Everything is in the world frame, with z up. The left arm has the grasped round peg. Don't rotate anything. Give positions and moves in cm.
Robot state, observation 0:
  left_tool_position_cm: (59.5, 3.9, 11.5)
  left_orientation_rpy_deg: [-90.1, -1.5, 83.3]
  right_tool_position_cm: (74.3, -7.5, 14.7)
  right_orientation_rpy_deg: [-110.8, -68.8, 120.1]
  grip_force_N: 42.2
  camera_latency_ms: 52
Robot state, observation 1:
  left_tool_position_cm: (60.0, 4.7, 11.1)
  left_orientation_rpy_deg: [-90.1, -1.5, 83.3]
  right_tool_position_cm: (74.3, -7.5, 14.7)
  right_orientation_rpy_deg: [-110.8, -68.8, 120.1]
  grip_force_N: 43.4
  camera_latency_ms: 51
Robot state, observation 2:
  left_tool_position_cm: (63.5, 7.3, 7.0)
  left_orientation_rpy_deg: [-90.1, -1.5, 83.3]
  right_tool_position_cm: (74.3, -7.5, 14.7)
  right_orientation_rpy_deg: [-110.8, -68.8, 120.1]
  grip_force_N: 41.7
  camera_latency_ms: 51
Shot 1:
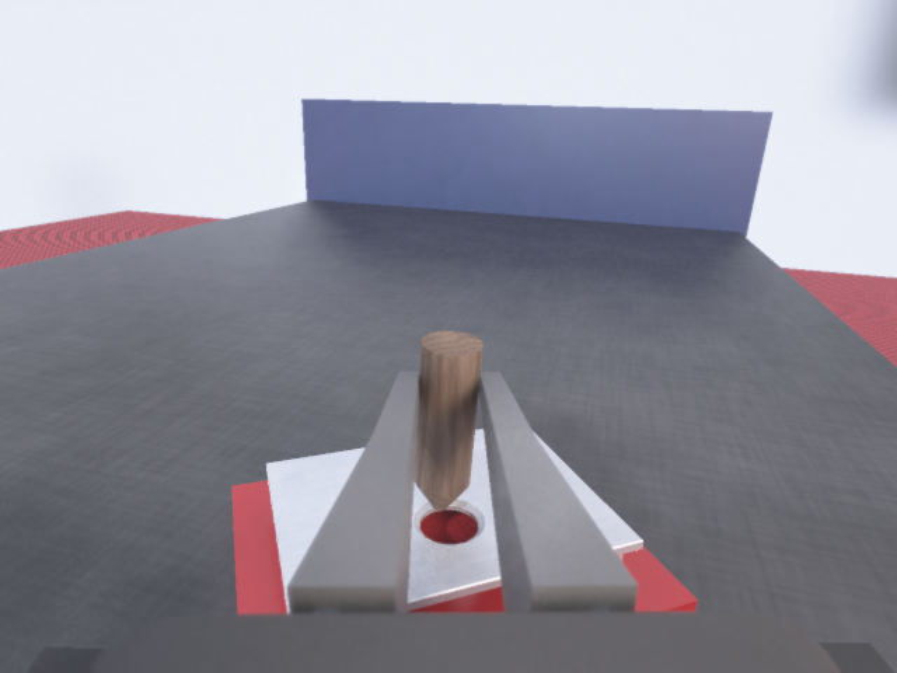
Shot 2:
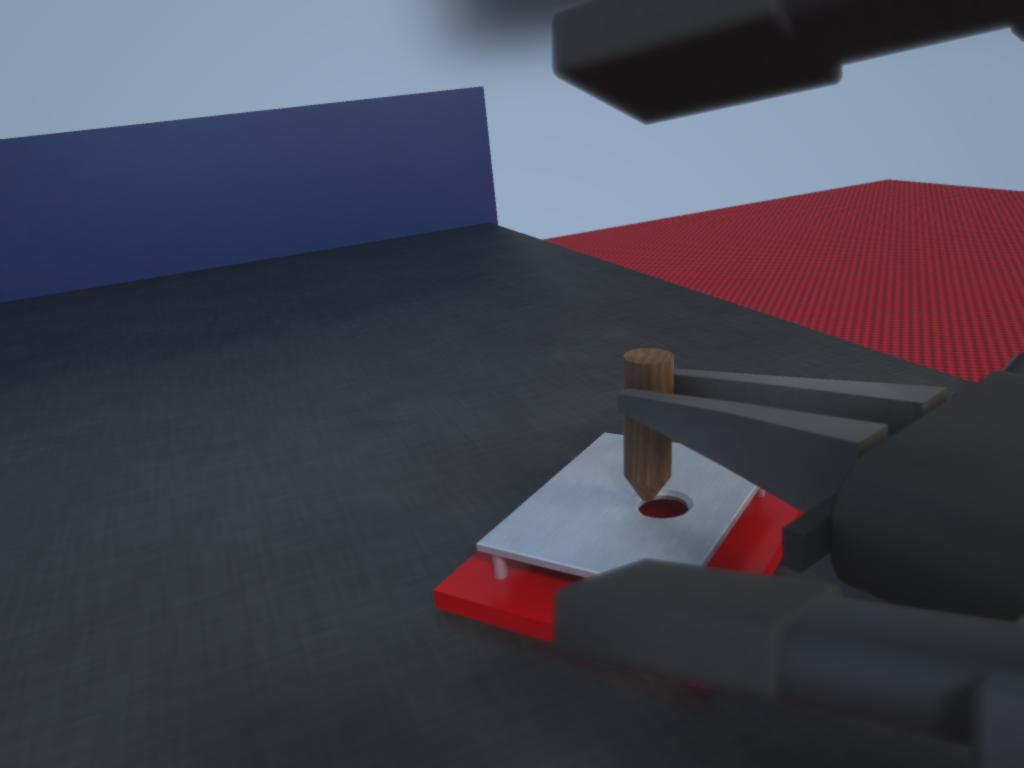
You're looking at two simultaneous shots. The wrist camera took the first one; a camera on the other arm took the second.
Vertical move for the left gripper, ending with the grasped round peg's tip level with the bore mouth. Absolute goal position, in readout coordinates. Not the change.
(63.5, 7.3, 6.9)
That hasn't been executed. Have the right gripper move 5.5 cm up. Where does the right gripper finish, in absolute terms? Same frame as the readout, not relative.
(74.3, -7.5, 20.2)
